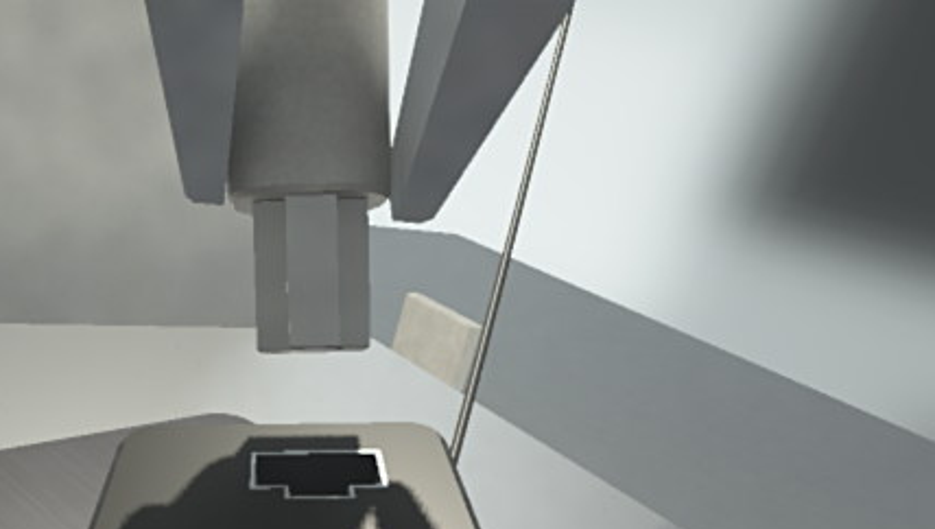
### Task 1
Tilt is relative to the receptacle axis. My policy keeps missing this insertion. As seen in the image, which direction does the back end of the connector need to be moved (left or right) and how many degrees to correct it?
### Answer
Right, 2 degrees
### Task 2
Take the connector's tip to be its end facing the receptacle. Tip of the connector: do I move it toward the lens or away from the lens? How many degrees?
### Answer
Away from the lens, 22°
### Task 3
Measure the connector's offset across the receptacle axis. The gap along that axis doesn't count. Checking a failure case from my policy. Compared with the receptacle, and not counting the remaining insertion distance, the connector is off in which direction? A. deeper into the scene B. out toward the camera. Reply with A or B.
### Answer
A
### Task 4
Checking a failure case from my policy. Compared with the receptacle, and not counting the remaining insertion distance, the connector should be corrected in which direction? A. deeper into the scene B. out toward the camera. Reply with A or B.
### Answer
B
